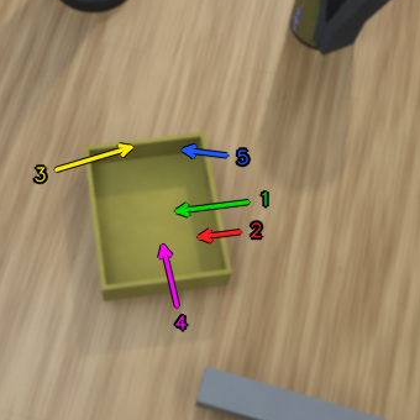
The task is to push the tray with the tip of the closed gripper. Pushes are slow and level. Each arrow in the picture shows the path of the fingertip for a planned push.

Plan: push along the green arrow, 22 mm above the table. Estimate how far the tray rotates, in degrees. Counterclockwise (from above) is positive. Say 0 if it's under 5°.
0
